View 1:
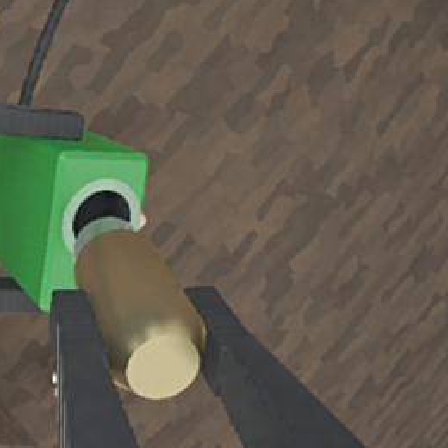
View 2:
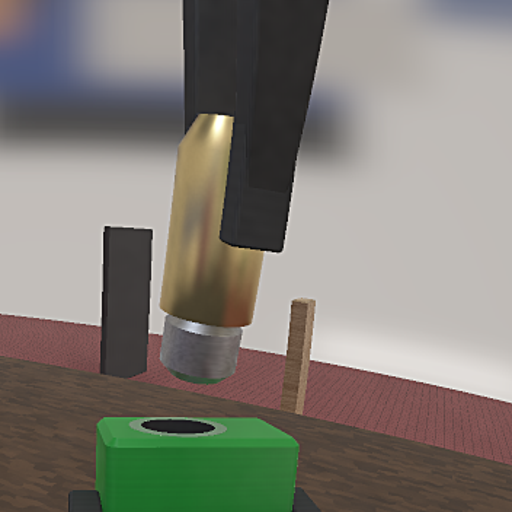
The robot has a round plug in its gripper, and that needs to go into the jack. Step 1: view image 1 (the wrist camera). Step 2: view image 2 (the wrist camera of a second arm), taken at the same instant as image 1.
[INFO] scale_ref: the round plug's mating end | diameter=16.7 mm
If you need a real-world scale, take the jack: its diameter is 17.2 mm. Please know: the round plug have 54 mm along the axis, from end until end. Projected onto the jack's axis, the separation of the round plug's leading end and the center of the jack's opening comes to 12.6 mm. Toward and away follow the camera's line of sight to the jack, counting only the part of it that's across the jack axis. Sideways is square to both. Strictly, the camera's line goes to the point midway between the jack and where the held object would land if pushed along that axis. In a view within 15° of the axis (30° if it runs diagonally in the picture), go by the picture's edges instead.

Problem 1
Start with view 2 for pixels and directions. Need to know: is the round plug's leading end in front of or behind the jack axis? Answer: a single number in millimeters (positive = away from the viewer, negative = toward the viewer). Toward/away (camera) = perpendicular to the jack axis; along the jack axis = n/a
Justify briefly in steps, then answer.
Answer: View 2: tip at (195, 373), jack at (177, 426)
View 1: tip at (105, 246), jack at (102, 221)
Let g be the gap along the axis, d the offset away from view 2's camera, and s the offset to the right in view 2
s ≈ 3.5 mm
In view 2 it looks 11.5 mm out along the axis: 0.98 g + 0.19 d = 11.5
In view 1 it looks 3.9 mm out along the axis: 0.54 g + 0.81 d + 0.22 s = 3.9
Solving: g = 12.6 mm, d = -4.5 mm
=> -4.5
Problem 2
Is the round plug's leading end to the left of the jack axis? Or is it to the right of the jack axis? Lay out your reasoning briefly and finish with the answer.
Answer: Tip at (195, 373), jack at (177, 426)
Gap along the axis ≈ 12.6 mm
Pushed straight in, it lands at (193, 430)
Its miss has a component of 15.3 px to the right
Scale that way ≈ 4.4 px/mm
Offset = 15.3 / 4.4 = 3.5 mm
=> right
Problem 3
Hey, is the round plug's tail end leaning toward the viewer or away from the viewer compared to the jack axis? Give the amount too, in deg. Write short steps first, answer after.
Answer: If it were straight, the round plug would be seen about 84° from end-on
It's seen about 70° from end-on
Its tail end leans 84 - 70 = 14° toward the viewer, so its tip points away from the viewer
=> toward, 14°
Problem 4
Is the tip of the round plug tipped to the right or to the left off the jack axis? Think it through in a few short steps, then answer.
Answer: Tip at (195, 373)
50 mm back along its center line: (229, 140)
If it were straight, that would be at (196, 147)
The difference has a component of 30.6 px to the right
At about 4.8 px/mm, that's 30.6 / 4.8 = 6.4 mm
Its tail end leans asin(6.4 / 50) = 7° that way, so its tip points to the left
=> left
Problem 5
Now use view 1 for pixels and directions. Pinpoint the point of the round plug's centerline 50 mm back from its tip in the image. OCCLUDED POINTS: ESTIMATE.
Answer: (157, 354)
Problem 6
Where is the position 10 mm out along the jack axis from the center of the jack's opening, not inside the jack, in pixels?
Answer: (120, 233)
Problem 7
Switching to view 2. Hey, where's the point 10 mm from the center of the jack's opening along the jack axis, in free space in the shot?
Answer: (179, 382)
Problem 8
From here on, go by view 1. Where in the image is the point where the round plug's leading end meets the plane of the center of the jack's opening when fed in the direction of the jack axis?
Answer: (82, 230)
